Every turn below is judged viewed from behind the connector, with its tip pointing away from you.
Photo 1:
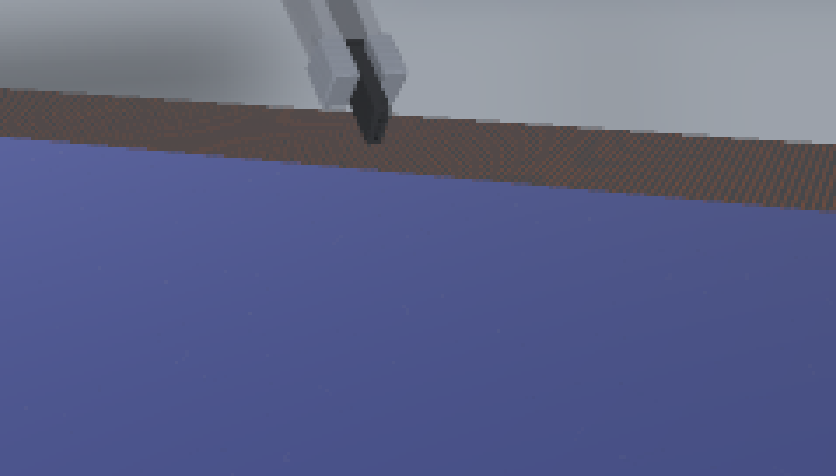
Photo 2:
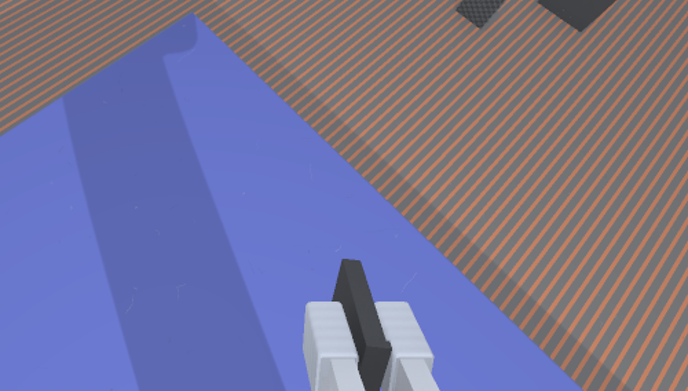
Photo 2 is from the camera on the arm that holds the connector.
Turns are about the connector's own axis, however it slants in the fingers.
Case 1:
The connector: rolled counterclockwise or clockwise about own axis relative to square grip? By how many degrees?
Clockwise, 6°
